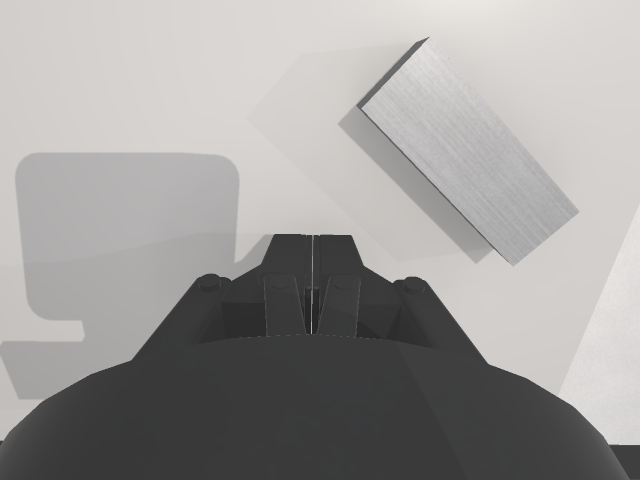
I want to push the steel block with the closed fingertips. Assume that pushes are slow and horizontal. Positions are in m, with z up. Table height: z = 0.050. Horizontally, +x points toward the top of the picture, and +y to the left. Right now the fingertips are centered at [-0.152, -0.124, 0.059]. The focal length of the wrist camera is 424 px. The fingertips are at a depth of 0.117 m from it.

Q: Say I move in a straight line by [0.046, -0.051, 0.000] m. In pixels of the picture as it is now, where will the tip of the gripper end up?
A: [521, 89]

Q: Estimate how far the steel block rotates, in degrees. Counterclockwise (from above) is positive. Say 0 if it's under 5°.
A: -39

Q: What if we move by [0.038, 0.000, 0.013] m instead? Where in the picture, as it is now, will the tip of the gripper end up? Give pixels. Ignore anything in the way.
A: [311, 130]

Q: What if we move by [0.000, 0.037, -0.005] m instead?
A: [183, 260]

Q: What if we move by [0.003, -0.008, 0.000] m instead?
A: [340, 256]
